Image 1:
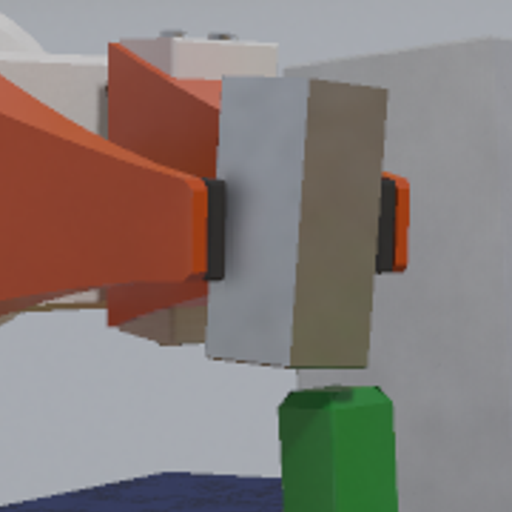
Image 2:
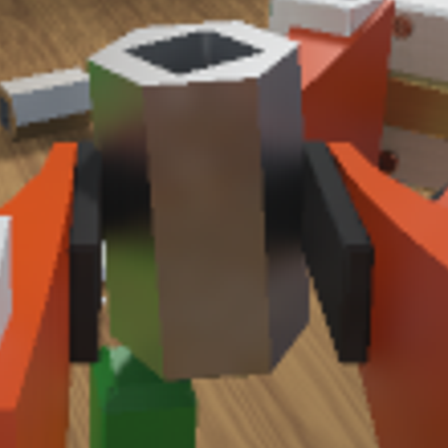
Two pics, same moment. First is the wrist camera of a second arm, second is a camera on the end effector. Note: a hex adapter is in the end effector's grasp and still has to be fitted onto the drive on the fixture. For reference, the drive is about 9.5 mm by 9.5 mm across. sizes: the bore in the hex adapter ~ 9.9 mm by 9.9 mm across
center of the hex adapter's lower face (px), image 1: [284, 359]
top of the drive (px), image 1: [334, 388]
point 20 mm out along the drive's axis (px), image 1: [324, 206]
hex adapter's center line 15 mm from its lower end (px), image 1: [293, 219]
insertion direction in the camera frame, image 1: [0.05, 0.99, 0.09]
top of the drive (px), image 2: [143, 364]
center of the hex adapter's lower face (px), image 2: [210, 330]
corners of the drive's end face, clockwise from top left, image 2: [99, 343], [174, 337], [189, 386], [109, 393]
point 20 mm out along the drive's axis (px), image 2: [148, 186]
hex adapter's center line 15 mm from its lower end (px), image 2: [201, 190]
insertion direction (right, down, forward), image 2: [-0.02, 0.94, 0.34]
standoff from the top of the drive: 3.8 mm
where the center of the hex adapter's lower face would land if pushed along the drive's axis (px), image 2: [208, 362]
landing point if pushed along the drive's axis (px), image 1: [286, 394]
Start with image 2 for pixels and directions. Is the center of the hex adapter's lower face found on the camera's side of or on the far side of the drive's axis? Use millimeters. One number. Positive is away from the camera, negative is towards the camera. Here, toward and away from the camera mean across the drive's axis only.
+0.9
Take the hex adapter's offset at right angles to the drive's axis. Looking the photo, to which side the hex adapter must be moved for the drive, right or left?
Left
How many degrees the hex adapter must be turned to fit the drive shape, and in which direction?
22.4° clockwise
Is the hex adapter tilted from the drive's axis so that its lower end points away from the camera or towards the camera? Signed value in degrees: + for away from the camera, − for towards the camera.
-4.8
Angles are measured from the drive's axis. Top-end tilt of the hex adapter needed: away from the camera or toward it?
The top end needs tilting 4.8° toward the camera.
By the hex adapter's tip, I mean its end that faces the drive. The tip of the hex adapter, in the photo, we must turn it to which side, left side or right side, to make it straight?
left
